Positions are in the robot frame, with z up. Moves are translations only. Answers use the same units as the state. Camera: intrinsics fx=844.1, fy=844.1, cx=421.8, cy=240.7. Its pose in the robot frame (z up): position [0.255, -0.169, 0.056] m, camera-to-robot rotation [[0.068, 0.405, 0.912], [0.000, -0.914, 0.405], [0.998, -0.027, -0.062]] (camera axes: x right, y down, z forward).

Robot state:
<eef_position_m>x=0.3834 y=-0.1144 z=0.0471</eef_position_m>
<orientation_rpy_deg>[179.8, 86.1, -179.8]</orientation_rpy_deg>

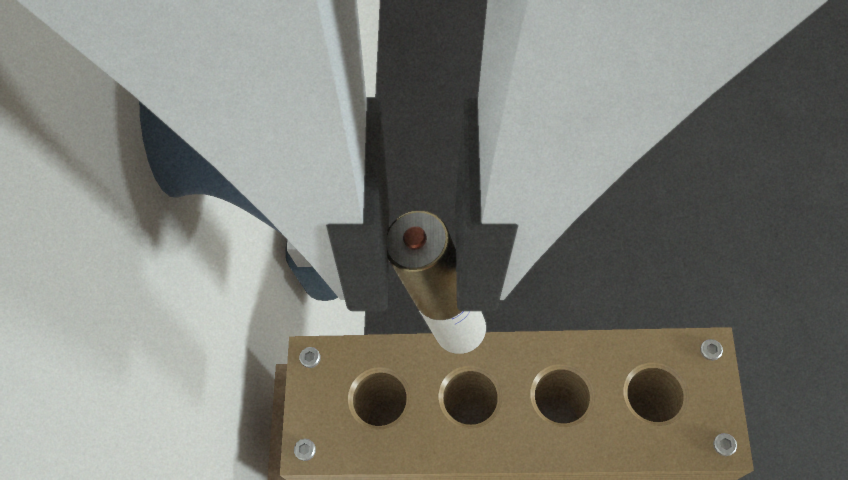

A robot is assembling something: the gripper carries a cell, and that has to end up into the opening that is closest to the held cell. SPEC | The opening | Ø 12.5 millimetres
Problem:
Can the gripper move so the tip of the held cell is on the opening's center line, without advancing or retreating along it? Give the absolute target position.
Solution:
x=0.3834 y=-0.1215 z=0.0485
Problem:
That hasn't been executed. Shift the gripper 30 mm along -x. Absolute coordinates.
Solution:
x=0.3534 y=-0.1144 z=0.0471
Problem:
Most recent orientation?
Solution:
[179.8, 86.1, -179.8]
